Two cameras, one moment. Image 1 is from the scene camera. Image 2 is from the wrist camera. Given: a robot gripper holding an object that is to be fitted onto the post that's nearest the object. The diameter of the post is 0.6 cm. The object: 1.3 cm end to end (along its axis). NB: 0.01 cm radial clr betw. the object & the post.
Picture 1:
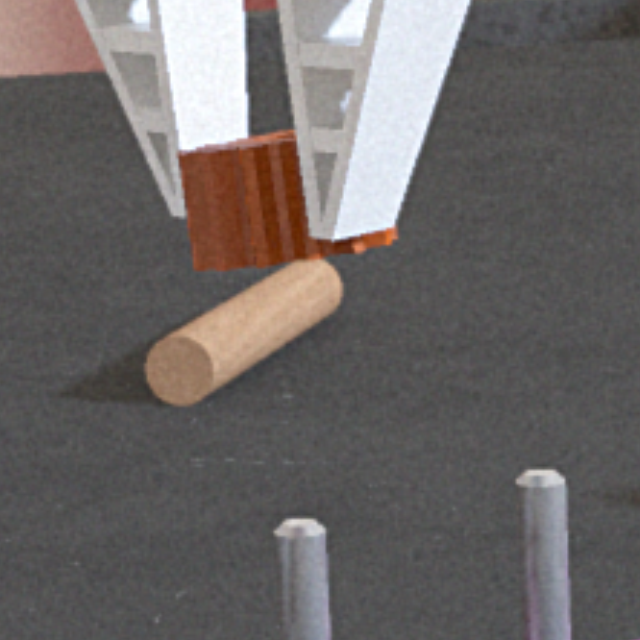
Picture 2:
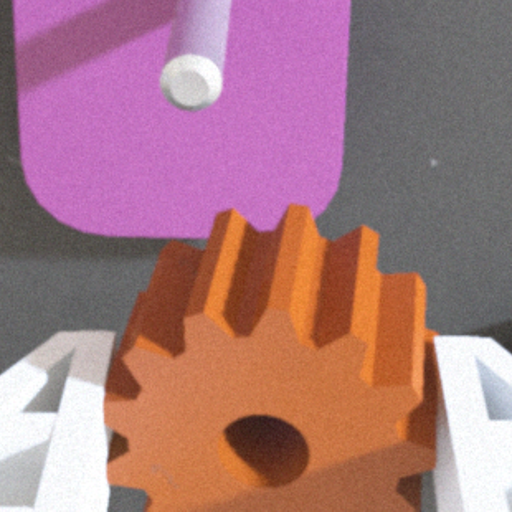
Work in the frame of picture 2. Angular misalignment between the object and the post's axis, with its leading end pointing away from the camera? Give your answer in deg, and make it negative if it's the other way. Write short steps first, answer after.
Leading end at [285, 335]
10 mm back along its center line: [269, 419]
If it were straight, that would be at [285, 416]
The difference has a component of 5.1 px farther from the camera
At about 11.84 px/mm, that's 5.1 / 11.84 = 0.4 mm
Its tail end leans asin(0.4 / 10) = 2° that way, so its leading end points closer to the camera
=> -2

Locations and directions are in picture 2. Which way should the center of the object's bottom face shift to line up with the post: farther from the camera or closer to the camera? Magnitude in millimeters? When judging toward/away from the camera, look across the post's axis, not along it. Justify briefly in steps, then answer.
Picture 2: leading end at [285, 335], post at [190, 87]
Picture 1: leading end at [294, 253], post at [299, 522]
Let g be the gap along the axis, d the offset away from picture 2's camera, and s the offset to the right in picture 2
s ≈ 9.8 mm
In picture 2 it looks 17.4 mm out along the axis: 0.41 g + 0.91 d - 0.08 s = 17.4
In picture 1 it looks 30.4 mm out along the axis: 0.97 g - 0.12 d - 0.2 s = 30.4
Solving: g = 33.9 mm, d = 4.7 mm
=> 4.7 mm closer

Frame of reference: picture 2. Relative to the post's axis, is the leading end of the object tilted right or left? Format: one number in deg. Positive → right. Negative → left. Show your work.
Leading end at [285, 335]
10 mm back along its center line: [269, 419]
If it were straight, that would be at [285, 416]
The difference has a component of 15.1 px left
At about 14.34 px/mm, that's 15.1 / 14.34 = 1.1 mm
Its tail end leans asin(1.1 / 10) = 6° that way, so its leading end points right
=> +6
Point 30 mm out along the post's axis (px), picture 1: [287, 273]
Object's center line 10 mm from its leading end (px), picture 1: [282, 166]
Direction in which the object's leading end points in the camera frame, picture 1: [0.16, 0.98, 0.12]
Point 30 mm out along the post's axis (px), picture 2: [164, 243]
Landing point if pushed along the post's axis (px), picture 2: [286, 141]
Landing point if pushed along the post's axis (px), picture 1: [308, 544]

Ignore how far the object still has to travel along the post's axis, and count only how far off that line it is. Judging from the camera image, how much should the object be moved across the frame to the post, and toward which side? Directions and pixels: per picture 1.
0.9 mm toward the left

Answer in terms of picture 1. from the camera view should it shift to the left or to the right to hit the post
to the left

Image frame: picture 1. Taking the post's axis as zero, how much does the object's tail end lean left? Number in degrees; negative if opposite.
+5

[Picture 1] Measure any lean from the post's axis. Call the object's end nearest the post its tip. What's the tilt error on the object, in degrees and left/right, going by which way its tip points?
5° right
